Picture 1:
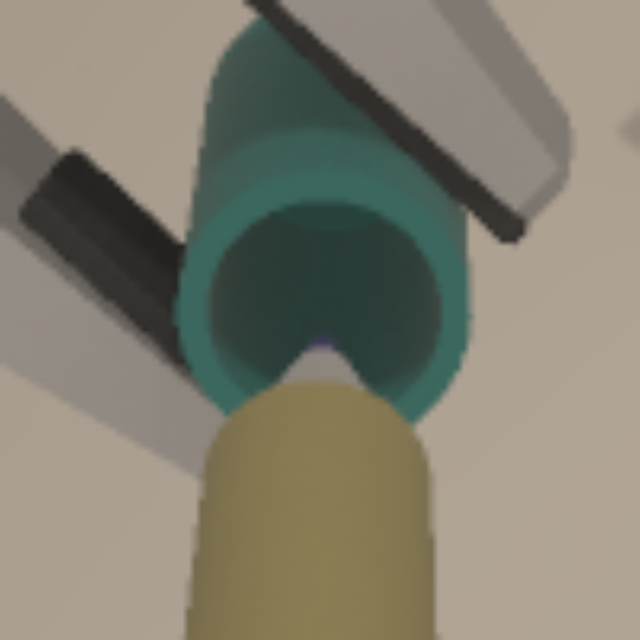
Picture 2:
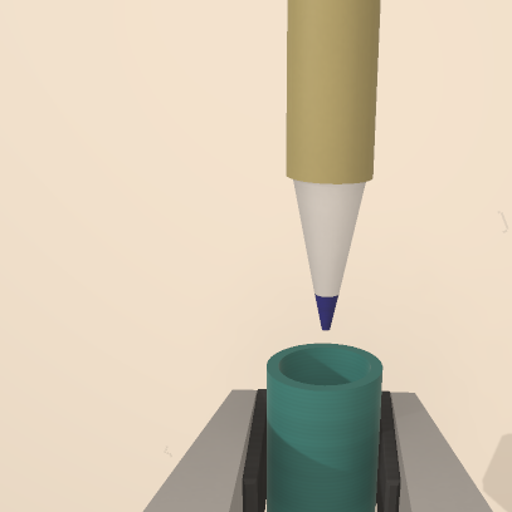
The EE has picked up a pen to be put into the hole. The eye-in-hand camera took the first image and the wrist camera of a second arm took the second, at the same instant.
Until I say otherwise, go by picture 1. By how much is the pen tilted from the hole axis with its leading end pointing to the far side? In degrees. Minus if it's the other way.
0
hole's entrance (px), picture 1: [324, 313]
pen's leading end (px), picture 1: [323, 346]
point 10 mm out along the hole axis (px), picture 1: [321, 378]
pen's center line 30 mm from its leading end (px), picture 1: [313, 569]
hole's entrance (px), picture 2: [324, 365]
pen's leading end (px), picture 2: [325, 329]
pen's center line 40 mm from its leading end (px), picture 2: [334, 3]
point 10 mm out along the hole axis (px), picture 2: [326, 294]
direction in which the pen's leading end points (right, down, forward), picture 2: [-0.04, 0.95, 0.31]
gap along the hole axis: 0.0051 m
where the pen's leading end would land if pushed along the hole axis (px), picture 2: [324, 365]
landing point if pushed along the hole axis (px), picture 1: [324, 313]
